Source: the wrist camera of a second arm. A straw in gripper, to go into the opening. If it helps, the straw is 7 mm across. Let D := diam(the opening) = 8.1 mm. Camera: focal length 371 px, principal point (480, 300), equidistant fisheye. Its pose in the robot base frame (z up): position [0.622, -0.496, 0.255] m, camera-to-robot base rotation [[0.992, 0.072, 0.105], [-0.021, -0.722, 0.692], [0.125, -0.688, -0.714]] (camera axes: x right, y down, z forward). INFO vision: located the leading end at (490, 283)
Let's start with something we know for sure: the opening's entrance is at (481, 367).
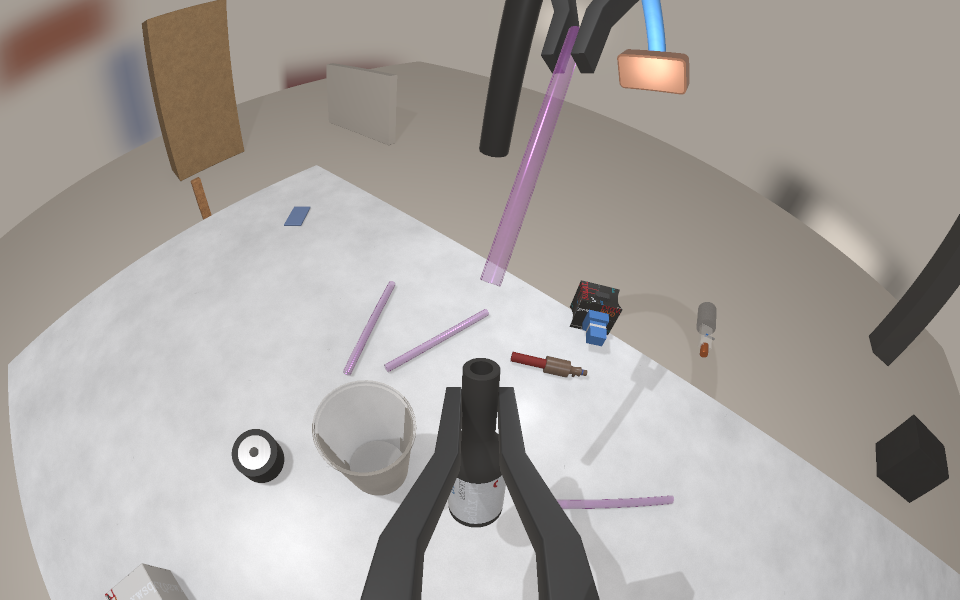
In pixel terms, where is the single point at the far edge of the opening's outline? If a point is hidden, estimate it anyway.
(481, 361)
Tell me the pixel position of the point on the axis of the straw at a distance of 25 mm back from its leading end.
(515, 210)
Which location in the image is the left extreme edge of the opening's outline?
(469, 367)
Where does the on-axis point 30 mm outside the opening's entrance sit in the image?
(484, 287)
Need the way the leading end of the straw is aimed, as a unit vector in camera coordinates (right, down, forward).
[-0.33, 0.94, 0.01]
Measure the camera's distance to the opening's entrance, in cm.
12.8 cm
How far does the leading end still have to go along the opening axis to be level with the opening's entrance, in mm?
29.1 mm
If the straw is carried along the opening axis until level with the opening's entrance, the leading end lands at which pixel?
(486, 358)
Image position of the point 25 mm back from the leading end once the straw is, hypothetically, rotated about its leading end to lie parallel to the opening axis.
(493, 205)
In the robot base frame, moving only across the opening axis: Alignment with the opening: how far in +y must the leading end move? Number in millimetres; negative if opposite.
-5.3
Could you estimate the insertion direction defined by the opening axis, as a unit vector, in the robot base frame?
[0.08, -0.35, -0.93]
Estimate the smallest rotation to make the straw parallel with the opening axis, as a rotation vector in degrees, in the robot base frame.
[23, -18, 9]
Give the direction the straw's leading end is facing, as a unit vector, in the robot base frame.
[-0.26, -0.67, -0.70]
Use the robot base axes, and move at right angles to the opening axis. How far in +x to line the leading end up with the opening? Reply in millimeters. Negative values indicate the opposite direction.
-2.2
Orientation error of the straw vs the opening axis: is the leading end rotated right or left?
left
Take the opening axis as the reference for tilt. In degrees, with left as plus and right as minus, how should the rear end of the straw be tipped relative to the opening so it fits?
+16.8°
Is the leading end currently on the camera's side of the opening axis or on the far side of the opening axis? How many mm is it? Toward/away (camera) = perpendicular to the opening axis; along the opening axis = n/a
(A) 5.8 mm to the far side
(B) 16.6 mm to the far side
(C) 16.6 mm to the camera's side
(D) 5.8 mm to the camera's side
A
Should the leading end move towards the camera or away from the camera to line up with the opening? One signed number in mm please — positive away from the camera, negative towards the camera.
-5.8
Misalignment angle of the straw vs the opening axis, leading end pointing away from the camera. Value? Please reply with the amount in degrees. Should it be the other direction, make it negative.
-25.5
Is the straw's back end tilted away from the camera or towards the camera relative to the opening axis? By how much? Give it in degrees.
25.5° away
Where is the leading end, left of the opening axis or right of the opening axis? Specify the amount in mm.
1.6 mm right
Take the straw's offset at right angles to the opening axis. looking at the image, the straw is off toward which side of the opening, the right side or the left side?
the right side
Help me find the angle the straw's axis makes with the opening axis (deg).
30.2
